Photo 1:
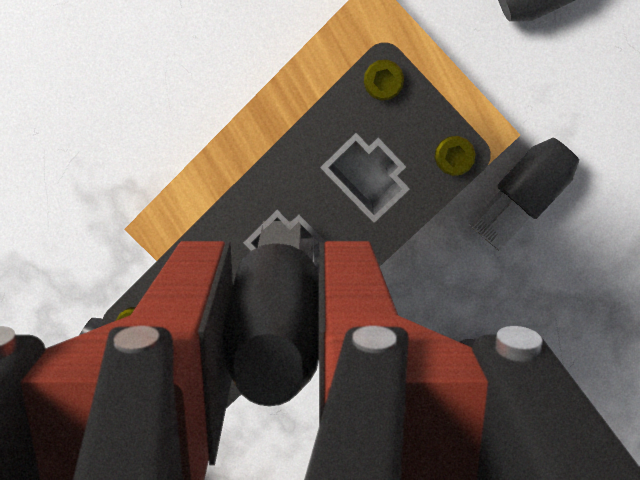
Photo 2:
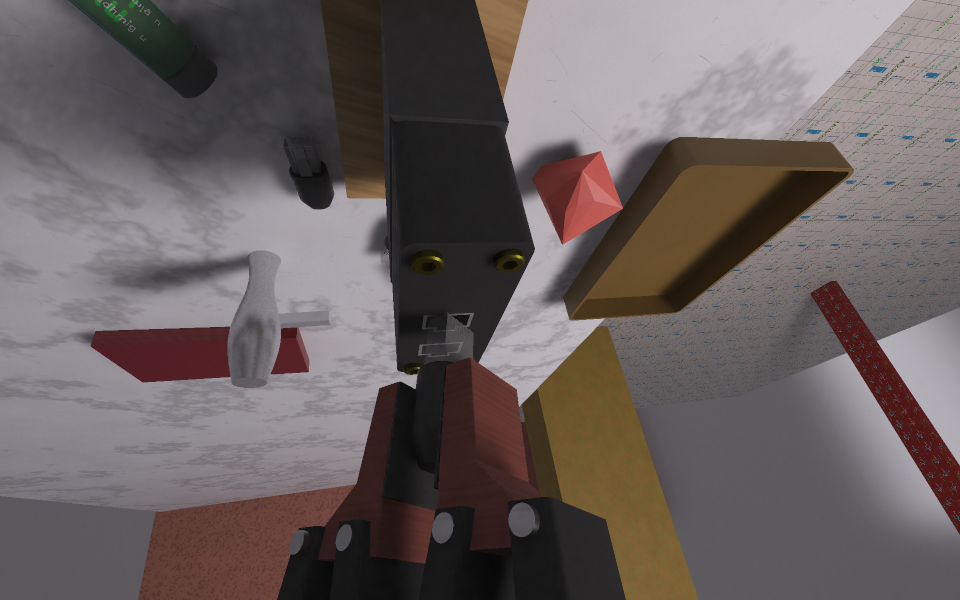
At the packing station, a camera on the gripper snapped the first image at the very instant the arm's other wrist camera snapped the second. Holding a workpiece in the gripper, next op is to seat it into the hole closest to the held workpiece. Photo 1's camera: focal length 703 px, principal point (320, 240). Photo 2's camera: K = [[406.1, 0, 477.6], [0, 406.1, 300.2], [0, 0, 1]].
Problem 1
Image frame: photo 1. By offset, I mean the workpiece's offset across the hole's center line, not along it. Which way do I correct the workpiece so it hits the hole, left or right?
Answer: right
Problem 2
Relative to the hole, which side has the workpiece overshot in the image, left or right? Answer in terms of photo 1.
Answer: Left
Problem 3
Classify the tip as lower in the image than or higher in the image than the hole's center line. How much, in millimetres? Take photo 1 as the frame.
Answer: 1 mm higher
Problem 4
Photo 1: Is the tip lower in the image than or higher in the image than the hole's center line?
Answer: higher
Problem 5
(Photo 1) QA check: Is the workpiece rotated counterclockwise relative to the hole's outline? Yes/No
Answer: No
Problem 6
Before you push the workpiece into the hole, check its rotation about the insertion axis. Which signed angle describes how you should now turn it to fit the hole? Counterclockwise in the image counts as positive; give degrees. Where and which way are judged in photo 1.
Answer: +45°
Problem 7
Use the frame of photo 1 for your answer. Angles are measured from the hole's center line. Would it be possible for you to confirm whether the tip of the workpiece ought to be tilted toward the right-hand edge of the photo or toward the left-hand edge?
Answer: It ought to be tilted toward the right-hand edge.
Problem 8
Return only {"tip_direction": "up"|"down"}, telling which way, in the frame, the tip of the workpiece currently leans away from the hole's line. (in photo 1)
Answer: {"tip_direction": "up"}
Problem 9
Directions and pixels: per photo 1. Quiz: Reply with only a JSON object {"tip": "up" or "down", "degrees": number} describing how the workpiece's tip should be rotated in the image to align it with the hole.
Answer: {"tip": "down", "degrees": 13}
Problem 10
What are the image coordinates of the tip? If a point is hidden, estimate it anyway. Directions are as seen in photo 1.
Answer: (282, 250)
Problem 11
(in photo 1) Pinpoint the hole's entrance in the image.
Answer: (286, 253)
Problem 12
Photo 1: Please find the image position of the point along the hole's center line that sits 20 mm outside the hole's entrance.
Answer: (274, 280)
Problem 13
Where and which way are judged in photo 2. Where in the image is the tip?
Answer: (451, 325)
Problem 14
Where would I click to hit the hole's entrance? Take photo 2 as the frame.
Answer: (447, 321)
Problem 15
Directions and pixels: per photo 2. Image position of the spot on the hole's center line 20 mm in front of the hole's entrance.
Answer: (456, 391)
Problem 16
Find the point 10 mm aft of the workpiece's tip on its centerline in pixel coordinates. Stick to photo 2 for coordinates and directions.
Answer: (449, 357)
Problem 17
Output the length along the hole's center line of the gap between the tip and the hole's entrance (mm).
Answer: 2
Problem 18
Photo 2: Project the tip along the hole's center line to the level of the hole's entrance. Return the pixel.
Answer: (451, 321)
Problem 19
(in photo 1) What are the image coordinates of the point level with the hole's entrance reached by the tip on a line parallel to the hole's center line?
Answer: (283, 249)
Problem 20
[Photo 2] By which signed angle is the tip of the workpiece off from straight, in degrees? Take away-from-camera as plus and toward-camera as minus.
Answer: +9°
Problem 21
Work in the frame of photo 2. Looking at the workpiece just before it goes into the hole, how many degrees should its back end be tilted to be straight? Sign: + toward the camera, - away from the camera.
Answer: -9°
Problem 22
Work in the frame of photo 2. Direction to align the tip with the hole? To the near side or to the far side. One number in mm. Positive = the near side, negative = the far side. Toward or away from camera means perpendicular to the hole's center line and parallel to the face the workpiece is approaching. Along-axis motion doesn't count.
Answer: 0
